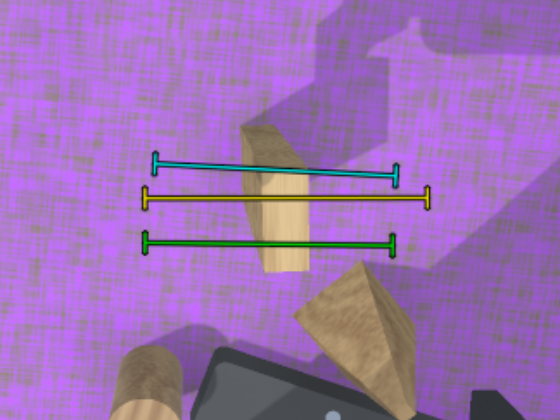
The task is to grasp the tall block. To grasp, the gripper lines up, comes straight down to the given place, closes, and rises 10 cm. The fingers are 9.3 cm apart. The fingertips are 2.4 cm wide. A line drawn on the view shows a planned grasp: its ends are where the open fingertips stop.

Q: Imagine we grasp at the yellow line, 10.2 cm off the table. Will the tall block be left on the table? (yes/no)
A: yes
